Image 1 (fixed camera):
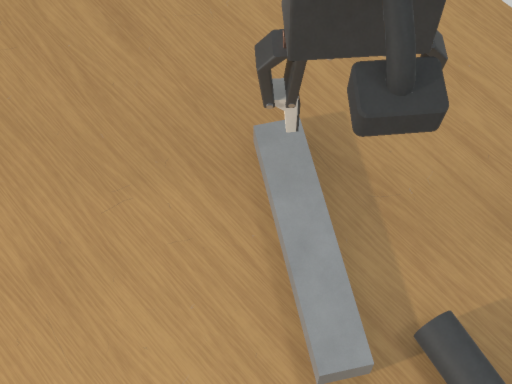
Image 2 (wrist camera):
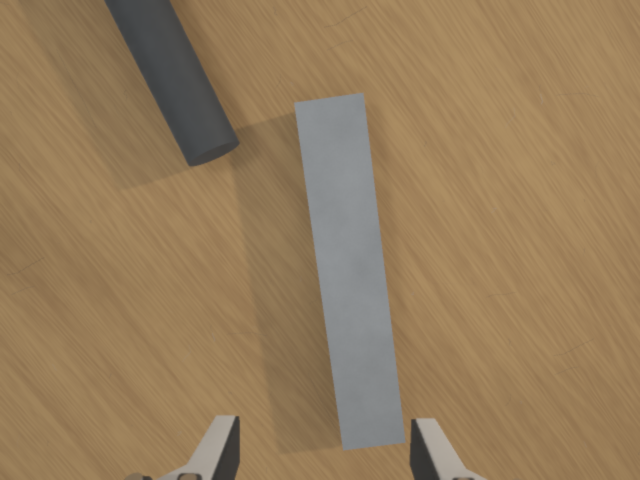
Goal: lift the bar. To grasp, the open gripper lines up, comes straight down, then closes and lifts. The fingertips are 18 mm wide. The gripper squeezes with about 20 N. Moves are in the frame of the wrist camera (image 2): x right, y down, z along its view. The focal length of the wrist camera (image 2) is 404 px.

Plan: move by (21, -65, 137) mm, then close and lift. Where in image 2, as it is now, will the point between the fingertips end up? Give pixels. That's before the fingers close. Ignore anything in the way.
(352, 252)

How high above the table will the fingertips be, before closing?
12 mm

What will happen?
It's held firmly, and lifts cleanly.

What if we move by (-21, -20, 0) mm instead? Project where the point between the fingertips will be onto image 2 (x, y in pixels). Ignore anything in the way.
(268, 387)

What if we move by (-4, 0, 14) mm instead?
(315, 422)

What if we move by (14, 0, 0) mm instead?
(362, 440)

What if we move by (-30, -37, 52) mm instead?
(263, 313)

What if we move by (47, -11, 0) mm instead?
(451, 410)
